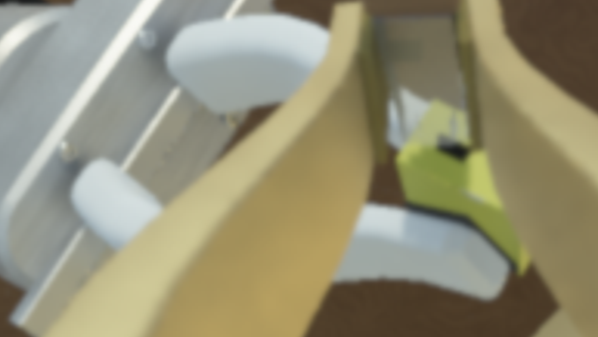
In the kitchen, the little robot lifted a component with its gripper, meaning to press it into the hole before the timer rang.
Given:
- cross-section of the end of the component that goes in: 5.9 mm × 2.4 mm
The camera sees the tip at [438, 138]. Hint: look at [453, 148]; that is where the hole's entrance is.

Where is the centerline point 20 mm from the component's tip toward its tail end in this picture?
[428, 82]
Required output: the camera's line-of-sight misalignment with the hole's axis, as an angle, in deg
25°
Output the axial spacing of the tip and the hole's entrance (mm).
2 mm
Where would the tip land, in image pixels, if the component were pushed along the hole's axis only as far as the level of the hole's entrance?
[439, 144]
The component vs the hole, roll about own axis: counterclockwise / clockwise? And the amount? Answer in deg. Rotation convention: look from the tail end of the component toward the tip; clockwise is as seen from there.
Counterclockwise, 29°
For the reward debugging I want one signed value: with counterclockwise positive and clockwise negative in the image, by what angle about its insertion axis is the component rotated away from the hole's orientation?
29°
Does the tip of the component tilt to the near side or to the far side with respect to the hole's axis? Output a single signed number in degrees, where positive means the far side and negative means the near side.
2
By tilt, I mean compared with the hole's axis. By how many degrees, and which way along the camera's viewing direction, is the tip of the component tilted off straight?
2° away from the camera
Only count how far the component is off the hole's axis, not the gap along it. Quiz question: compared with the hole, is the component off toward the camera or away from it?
Away from it
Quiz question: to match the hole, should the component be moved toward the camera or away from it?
Toward it
